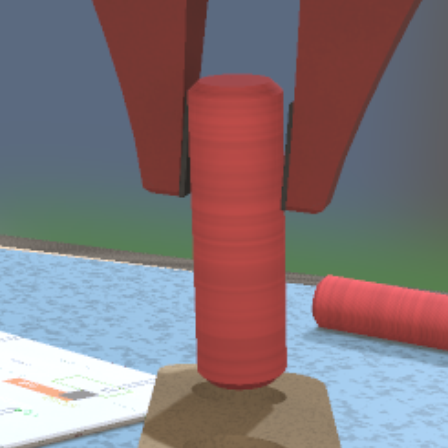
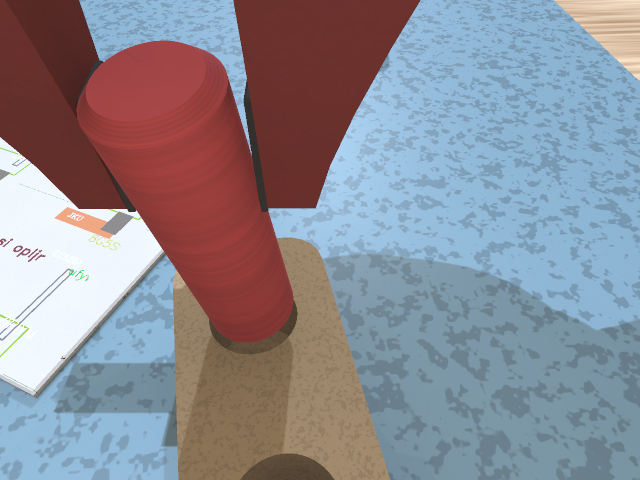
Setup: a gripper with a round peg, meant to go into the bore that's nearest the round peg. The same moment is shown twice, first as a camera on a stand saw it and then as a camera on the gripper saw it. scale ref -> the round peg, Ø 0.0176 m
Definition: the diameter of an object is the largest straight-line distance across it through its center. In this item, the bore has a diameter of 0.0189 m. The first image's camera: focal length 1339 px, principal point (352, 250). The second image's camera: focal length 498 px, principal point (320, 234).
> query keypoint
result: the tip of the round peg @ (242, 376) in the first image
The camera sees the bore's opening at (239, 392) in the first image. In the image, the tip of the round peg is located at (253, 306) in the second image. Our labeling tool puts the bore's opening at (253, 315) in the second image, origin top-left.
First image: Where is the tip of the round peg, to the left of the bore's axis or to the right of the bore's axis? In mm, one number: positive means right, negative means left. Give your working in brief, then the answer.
Tip at (242, 376), bore at (239, 392)
Gap along the axis ≈ 3.4 mm
Pushed straight in, it lands at (240, 393)
Its miss has a component of 1.5 px right
Scale that way ≈ 5.08 px/mm
Offset = 1.5 / 5.08 = 0.3 mm
Answer: +0.3
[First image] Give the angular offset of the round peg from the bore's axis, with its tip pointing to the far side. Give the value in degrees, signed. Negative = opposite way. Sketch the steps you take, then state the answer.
If it were straight, the round peg would be seen about 76° from end-on
It's seen about 67° from end-on
Its top leans 76 - 67 = 9° to the near side, so its tip points to the far side
Answer: +9
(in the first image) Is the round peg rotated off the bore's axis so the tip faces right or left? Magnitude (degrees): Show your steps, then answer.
Tip at (242, 376)
50 mm back along its center line: (236, 127)
If it were straight, that would be at (268, 123)
The difference has a component of 31.4 px left
At about 5.31 px/mm, that's 31.4 / 5.31 = 5.9 mm
Its top leans asin(5.9 / 50) = 7° that way, so its tip points right
Answer: 7 degrees right
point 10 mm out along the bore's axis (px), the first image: (244, 343)
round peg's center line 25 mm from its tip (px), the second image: (222, 241)
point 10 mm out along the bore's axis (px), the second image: (248, 286)
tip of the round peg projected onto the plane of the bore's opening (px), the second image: (254, 315)
